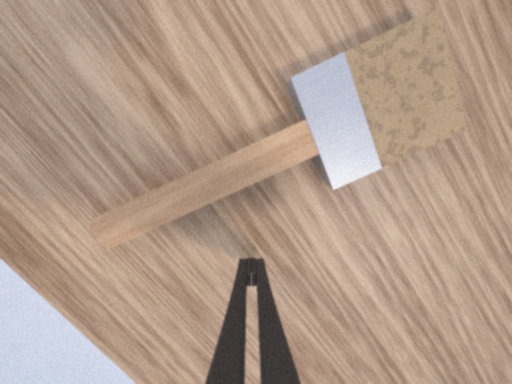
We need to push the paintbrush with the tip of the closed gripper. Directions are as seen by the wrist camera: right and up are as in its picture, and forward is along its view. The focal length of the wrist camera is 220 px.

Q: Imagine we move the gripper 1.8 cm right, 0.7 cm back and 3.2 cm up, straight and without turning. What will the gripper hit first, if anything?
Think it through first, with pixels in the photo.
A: Path of the gripper's tip: (251, 263) to (283, 208)
Height above the table: 0.6 cm to 0.6 cm
Nothing is in the way.
Answer: Nothing

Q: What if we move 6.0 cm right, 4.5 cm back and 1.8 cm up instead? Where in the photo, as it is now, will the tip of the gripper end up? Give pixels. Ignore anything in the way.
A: (408, 254)
